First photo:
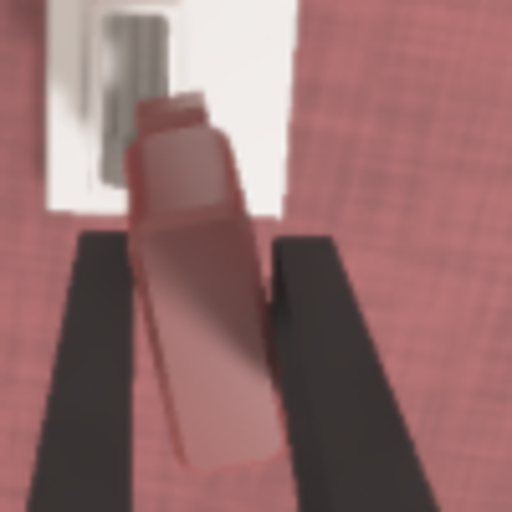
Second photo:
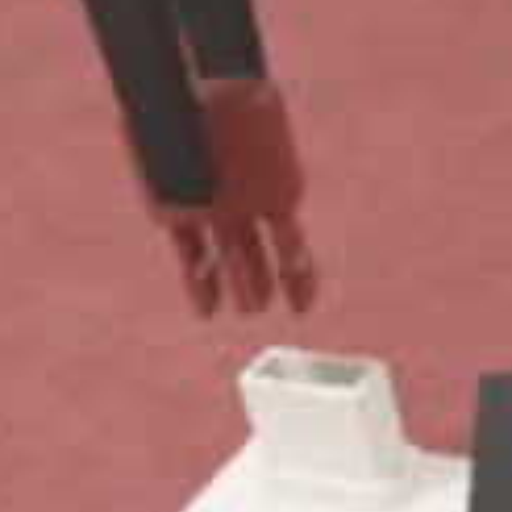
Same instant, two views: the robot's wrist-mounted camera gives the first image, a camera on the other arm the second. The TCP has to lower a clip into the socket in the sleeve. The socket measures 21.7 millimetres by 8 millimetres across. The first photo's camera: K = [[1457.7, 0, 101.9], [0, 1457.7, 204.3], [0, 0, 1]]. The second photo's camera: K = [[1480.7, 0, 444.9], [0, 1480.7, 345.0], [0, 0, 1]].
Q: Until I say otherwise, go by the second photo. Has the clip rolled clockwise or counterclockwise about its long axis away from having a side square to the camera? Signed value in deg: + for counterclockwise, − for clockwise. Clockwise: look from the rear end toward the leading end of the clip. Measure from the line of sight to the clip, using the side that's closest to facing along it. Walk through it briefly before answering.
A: Across its leading end, its midline runs from [205, 307] to [312, 303]
Square to the camera, that would run from [202, 322] to [314, 289]
So it's rolled about 28° clockwise
Answer: -28

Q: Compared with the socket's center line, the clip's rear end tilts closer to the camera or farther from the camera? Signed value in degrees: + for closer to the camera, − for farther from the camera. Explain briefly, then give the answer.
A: If it were straight, the clip would be seen about 63° from end-on
It's seen about 61° from end-on
Its rear end leans 63 - 61 = 2° closer to the camera, so its leading end points farther from the camera
Answer: 2

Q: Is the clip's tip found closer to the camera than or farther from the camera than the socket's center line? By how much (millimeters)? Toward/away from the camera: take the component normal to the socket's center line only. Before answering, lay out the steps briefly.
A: The second photo: leading end at [258, 305], socket at [311, 370]
The first photo: leading end at [185, 176], socket at [133, 102]
Let g be the gap along the axis, d the offset away from the second photo's camera, and s the offset to the right in the second photo
s ≈ -5.6 mm
In the second photo it looks 12.5 mm out along the axis: 0.86 g + 0.51 d + 0.01 s = 12.5
In the first photo it looks 5.8 mm across the axis (right is positive): -0.78 d - 0.63 s = 5.8
Solving: g = 16.3 mm, d = -2.9 mm
Answer: 2.9 mm closer

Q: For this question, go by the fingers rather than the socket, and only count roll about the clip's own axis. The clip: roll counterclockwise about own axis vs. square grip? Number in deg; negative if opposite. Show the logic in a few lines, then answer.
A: Across its leading end, its midline runs from [205, 307] to [312, 303]
Square in the fingers, that would run from [211, 300] to [306, 310]
So it's rolled about 13° counterclockwise
Answer: 13

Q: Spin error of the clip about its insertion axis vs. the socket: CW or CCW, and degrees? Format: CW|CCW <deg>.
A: CCW 13
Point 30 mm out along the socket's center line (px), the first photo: [131, 204]
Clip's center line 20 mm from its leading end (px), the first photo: [198, 256]
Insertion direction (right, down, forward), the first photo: [0.03, -0.40, 0.92]
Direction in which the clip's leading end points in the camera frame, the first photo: [-0.01, -0.39, 0.92]
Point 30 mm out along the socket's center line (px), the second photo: [270, 215]
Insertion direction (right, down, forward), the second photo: [0.18, 0.84, 0.51]
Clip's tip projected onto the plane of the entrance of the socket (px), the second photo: [281, 387]
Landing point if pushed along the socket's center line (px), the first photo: [182, 124]

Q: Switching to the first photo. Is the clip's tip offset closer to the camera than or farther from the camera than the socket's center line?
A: Farther

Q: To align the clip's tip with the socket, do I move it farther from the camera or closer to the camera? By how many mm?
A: 2.9 mm closer
